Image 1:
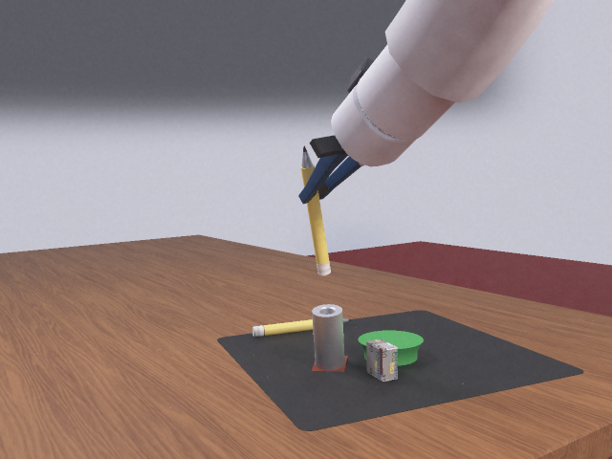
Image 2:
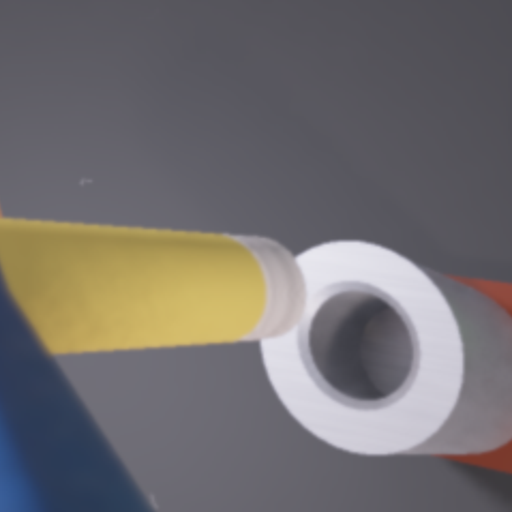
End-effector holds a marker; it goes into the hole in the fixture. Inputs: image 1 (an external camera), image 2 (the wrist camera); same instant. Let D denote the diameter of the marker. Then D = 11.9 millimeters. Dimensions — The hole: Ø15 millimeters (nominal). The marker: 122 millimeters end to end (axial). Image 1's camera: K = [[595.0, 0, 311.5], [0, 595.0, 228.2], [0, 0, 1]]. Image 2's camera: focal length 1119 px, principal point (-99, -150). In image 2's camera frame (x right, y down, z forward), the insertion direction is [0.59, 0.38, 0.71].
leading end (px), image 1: (324, 273)
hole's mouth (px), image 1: (327, 310)
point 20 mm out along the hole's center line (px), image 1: (326, 290)
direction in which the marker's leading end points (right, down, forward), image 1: [0.15, 0.92, 0.37]
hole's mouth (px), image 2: (356, 343)
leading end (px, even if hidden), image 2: (264, 287)
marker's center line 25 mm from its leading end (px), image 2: (165, 286)
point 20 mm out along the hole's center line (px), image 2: (311, 333)
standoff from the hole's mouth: 35.5 mm
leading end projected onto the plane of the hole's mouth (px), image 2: (350, 312)
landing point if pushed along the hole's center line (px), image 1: (326, 308)

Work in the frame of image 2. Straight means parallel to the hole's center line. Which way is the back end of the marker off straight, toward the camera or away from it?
Away from the camera, by 3.9°.

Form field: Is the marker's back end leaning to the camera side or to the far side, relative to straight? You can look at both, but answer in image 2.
The back end leans 3.9° to the far side.

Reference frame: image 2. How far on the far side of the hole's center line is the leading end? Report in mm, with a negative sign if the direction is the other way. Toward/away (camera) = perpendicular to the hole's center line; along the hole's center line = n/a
+1.4

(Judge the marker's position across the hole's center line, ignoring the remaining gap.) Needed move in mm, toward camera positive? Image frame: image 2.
1.4 mm

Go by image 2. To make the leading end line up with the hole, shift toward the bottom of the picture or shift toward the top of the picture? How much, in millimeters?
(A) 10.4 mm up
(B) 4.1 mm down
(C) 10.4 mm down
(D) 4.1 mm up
B

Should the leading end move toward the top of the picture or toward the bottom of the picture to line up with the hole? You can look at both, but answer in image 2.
down

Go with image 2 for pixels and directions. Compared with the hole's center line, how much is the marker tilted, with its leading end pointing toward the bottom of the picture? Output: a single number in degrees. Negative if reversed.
-6.5

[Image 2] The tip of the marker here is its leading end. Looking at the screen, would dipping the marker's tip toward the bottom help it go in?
Yes

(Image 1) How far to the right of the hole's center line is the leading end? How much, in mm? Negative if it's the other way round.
-0.4
